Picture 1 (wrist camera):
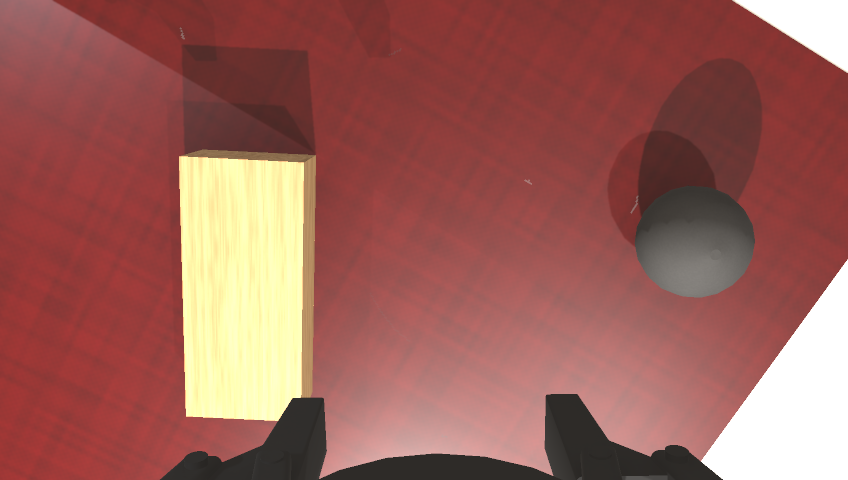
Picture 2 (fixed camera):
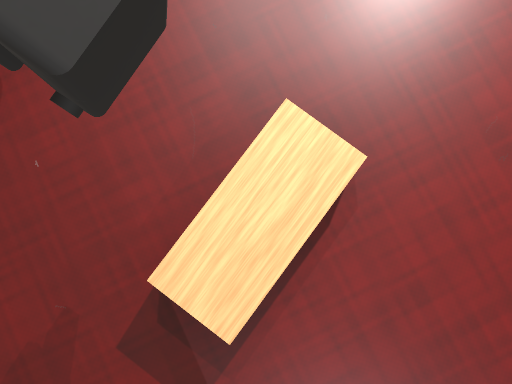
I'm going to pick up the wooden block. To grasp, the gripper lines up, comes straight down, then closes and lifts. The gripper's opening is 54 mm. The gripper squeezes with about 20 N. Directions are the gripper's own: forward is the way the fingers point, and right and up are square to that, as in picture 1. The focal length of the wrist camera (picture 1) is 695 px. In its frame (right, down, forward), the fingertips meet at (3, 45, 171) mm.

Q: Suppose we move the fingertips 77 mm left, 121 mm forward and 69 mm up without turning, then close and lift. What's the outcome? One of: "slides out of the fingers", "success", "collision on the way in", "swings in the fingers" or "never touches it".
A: never touches it

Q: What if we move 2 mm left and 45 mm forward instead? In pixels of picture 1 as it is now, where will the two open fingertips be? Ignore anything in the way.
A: (340, 356) and (515, 353)
